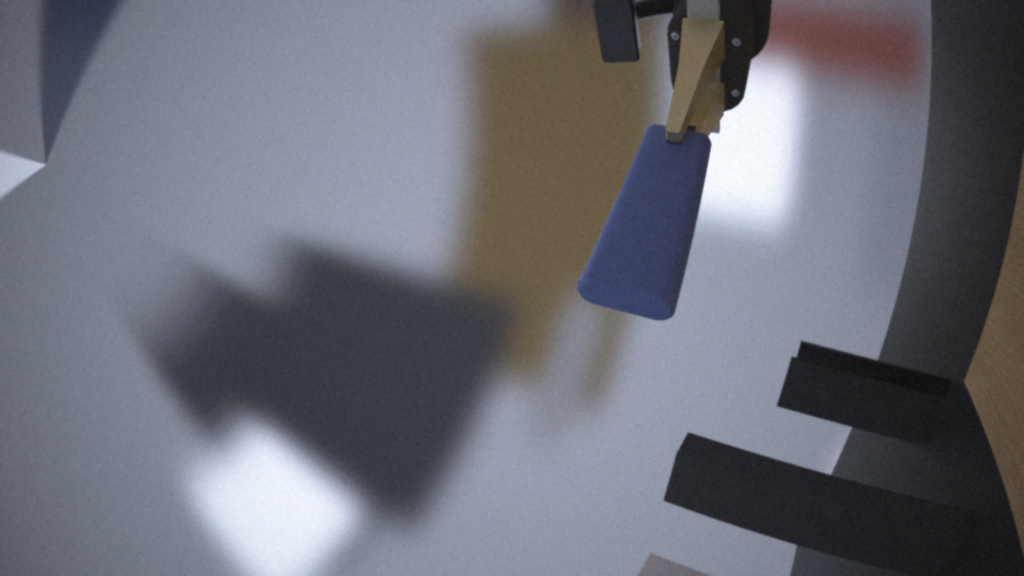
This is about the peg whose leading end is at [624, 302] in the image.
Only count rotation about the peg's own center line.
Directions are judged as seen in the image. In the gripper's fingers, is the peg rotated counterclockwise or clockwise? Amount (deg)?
6° clockwise

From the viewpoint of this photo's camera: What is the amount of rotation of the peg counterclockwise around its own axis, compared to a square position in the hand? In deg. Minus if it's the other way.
-6

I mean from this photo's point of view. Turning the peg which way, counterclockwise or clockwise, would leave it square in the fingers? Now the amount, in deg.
6° counterclockwise
